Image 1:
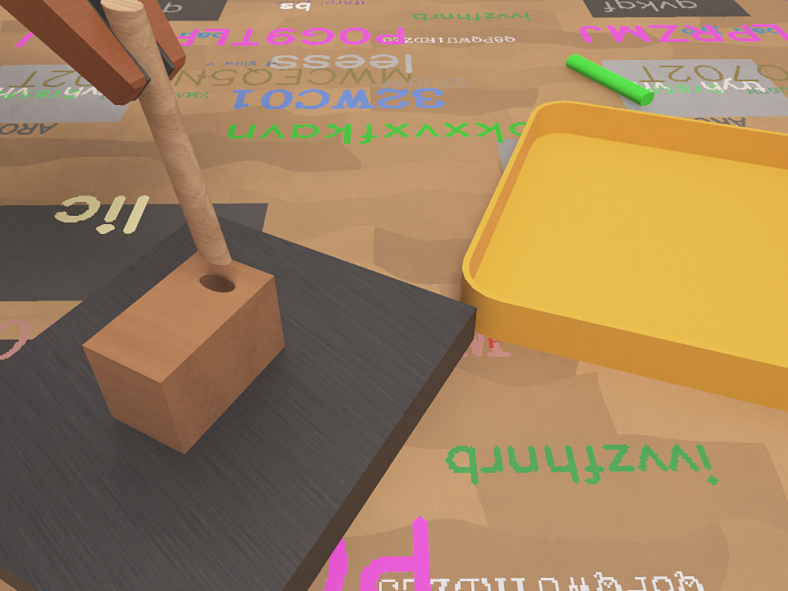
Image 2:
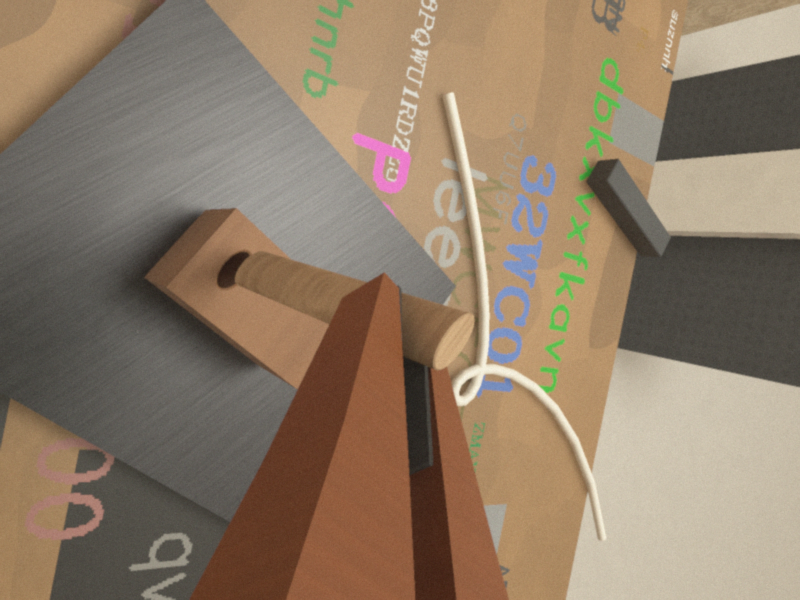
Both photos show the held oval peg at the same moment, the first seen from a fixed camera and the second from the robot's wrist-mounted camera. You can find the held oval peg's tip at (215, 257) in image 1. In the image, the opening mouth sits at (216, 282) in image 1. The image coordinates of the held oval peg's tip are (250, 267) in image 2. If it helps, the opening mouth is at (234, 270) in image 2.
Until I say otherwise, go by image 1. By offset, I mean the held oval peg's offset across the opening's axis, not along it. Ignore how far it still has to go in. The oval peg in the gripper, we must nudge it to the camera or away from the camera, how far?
Away from the camera, 1.2 mm.
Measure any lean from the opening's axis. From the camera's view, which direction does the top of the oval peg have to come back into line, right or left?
Right
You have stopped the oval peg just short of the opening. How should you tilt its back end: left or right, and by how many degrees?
Right, 5.7°
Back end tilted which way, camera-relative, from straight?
Toward the camera.
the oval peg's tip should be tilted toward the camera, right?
yes
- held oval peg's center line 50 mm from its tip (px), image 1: (162, 113)
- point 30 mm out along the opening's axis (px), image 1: (198, 200)
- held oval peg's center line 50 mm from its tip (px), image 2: (358, 306)
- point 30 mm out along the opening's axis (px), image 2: (274, 279)
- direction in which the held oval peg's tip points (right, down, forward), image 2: [-0.63, -0.20, 0.75]
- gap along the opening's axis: 10.5 mm
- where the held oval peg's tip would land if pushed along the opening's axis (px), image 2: (238, 265)
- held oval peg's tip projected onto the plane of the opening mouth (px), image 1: (221, 283)
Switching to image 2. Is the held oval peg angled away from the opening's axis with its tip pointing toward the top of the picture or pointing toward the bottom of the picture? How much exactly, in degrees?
up, 3.6°
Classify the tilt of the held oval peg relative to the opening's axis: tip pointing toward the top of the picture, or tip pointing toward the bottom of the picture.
up
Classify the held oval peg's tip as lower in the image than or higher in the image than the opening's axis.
higher
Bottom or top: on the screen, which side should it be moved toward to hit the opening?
bottom
